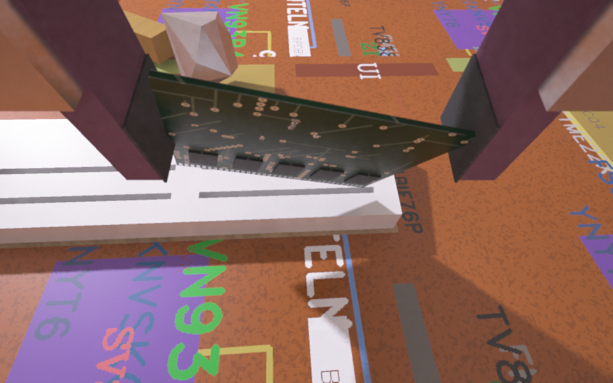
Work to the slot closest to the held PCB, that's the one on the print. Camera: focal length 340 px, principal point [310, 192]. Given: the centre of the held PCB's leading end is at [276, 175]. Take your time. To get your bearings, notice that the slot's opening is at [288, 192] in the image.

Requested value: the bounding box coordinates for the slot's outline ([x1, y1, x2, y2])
[198, 186, 374, 198]
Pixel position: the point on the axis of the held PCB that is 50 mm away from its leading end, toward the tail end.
[315, 133]
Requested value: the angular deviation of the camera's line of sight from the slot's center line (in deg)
29 degrees
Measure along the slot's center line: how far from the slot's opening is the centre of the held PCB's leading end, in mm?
13.6 mm
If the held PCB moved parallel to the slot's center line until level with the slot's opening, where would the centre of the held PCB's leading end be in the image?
[278, 192]
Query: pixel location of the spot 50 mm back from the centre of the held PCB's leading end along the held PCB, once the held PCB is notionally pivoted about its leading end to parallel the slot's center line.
[269, 74]
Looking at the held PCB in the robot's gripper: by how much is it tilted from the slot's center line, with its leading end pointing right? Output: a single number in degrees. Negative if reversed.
-13
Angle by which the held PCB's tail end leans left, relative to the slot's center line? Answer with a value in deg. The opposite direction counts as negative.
-13
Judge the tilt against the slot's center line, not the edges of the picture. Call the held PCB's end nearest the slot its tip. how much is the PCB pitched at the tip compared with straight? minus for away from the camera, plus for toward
-20°
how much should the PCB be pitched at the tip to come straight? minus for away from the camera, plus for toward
+20°
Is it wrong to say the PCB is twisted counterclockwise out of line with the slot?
Yes
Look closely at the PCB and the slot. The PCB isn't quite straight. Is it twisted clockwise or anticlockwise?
clockwise
